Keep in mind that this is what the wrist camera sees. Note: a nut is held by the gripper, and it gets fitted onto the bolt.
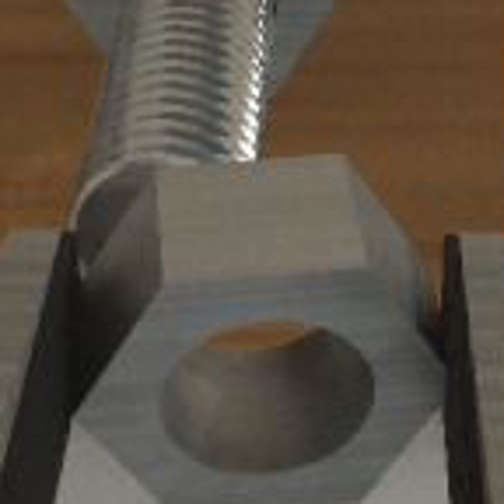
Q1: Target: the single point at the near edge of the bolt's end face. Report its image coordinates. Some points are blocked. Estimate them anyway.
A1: (168,165)

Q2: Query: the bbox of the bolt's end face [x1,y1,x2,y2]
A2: [74, 165, 246, 305]

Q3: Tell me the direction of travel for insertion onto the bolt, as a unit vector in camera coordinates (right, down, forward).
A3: [0.01, -0.48, 0.88]

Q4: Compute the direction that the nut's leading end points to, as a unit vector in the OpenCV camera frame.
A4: [-0.13, -0.56, 0.82]

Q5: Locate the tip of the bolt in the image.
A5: (160,236)

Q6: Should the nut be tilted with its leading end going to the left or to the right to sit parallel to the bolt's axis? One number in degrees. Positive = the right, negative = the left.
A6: 9

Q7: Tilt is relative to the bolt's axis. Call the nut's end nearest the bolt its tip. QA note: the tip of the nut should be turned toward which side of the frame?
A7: Right

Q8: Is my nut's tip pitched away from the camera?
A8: No.

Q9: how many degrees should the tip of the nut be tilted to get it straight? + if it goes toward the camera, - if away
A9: -5°

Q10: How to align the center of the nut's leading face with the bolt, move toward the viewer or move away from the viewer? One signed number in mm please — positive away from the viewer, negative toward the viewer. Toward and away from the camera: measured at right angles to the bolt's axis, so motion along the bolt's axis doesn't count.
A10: -1

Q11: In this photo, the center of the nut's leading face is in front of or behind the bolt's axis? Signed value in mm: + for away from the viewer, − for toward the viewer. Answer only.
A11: 1

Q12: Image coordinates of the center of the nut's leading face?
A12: (251,278)

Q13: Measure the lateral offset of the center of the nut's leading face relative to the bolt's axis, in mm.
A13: 8 mm
